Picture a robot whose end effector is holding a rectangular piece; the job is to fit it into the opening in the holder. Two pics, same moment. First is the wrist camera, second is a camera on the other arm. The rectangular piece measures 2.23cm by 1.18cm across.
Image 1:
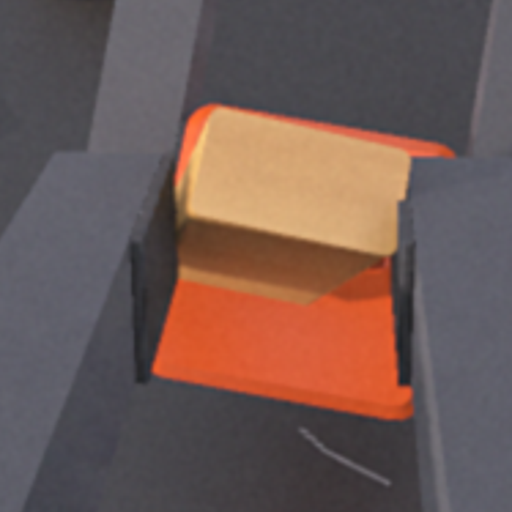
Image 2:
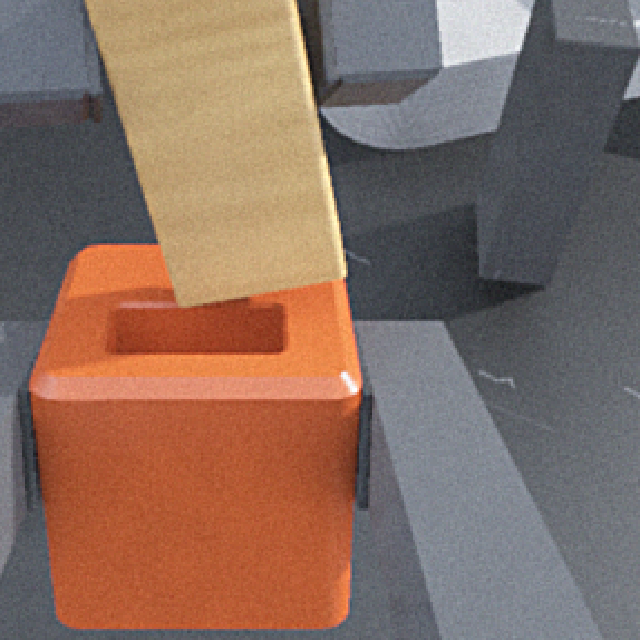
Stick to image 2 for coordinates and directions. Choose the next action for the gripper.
Tilt the rectangular piece's tail end 12° to the right and 6° further from the camera, pivoting on its tip. Shift the rectangular piece 8.5 mm to the left and 6.7 mm nearer to the camera. Then guide it straight in.

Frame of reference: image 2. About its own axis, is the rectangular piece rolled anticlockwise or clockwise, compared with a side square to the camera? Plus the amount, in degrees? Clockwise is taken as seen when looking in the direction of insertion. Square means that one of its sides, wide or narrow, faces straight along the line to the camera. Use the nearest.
Clockwise, 7°

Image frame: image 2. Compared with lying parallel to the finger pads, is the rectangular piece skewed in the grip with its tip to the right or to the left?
Right

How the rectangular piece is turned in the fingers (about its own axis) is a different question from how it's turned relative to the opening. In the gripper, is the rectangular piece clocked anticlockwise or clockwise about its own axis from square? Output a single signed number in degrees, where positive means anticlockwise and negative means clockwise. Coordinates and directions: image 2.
-9
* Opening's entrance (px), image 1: x=312, y=214
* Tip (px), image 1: x=243, y=248
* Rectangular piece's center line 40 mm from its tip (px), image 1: x=297, y=188
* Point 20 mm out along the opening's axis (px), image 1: x=308, y=195
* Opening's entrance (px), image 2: x=196, y=327
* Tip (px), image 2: x=260, y=267
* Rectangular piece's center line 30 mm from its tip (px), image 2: x=209, y=61
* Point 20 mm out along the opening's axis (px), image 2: x=192, y=185
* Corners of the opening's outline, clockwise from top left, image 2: x=114, y=304, x=282, y=304, x=285, y=352, x=103, y=352
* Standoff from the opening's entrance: 5.1 mm
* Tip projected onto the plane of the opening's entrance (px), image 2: x=260, y=301
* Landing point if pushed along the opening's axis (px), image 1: x=246, y=251
